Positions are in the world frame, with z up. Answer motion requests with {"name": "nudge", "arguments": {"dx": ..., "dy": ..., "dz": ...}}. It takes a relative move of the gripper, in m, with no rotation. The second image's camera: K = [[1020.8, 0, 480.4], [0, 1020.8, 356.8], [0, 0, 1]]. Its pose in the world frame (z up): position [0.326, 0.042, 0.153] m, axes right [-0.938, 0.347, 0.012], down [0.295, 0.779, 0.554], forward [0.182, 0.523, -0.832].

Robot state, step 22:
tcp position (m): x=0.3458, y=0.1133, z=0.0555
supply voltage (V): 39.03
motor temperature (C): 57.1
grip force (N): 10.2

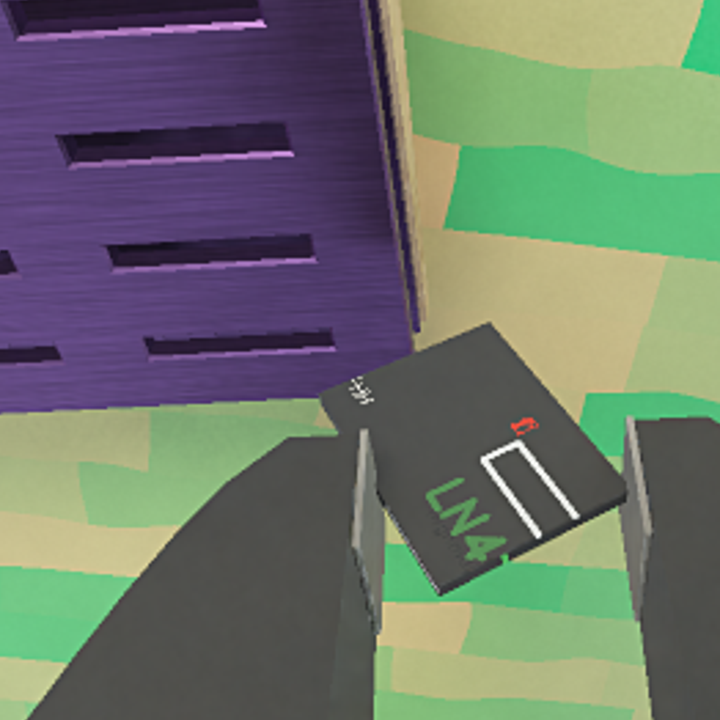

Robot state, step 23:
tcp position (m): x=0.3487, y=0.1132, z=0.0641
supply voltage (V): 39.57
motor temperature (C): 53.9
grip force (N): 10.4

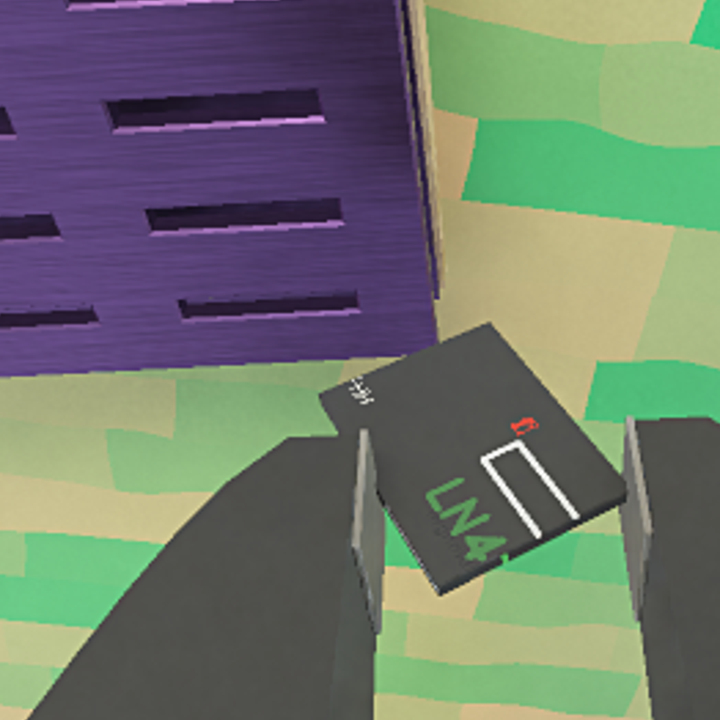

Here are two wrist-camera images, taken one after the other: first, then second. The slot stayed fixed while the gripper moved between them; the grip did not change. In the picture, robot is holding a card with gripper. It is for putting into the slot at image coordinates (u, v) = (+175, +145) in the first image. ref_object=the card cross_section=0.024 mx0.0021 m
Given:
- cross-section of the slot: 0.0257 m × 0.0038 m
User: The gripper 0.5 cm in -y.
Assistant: {"name": "nudge", "arguments": {"dx": 0.0000, "dy": -0.0050, "dz": 0.0000}}
